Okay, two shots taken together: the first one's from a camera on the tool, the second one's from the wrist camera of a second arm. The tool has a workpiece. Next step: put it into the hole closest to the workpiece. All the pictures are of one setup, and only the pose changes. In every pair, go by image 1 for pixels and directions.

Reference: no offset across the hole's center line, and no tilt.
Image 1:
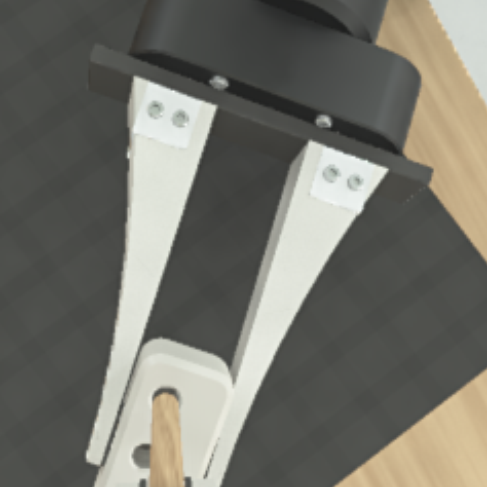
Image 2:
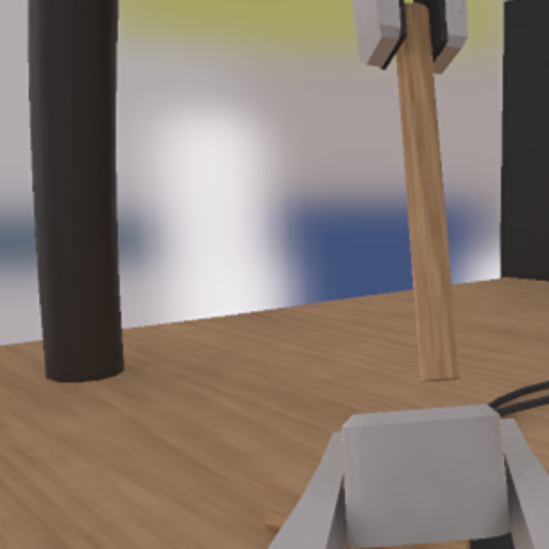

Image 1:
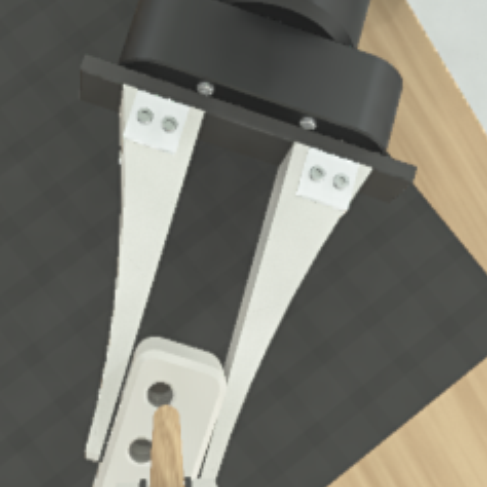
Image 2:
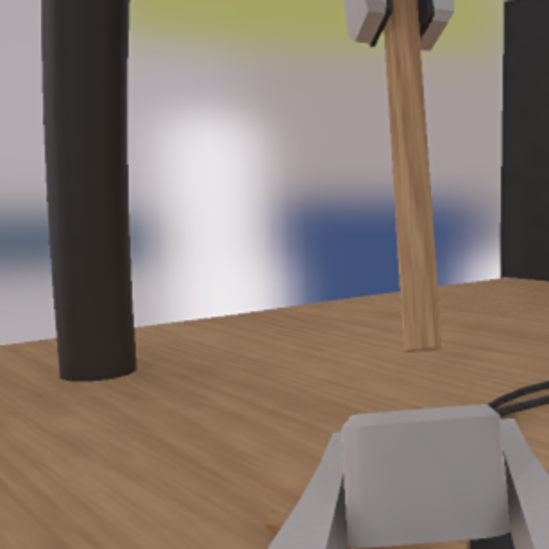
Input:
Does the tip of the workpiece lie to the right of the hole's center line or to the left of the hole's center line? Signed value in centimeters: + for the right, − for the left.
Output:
0.19
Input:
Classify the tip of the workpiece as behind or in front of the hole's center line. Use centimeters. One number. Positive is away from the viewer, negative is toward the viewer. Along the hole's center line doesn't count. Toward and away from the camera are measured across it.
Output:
0.32
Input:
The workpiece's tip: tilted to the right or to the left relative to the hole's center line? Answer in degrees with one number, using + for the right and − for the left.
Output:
0
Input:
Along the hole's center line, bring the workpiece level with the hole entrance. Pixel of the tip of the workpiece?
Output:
(166, 406)
